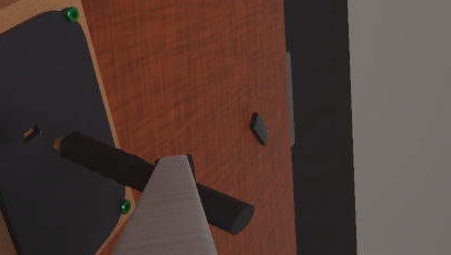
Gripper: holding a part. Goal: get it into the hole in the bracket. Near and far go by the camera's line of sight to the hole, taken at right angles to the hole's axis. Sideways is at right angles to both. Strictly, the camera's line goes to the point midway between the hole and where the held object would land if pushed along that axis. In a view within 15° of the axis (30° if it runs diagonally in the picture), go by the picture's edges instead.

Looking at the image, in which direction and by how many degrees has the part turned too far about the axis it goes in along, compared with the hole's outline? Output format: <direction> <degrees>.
clockwise 16
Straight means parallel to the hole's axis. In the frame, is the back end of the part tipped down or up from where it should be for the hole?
down
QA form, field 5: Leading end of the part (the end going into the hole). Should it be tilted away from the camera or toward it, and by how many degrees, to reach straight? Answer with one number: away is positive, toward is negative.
-2°
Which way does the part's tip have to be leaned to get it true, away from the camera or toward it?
Toward
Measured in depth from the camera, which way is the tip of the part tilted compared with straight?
Away from the camera
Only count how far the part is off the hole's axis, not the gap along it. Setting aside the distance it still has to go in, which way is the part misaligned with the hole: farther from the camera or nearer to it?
Farther
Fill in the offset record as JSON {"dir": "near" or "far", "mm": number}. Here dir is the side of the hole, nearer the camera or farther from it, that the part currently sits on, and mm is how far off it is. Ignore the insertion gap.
{"dir": "far", "mm": 2.7}
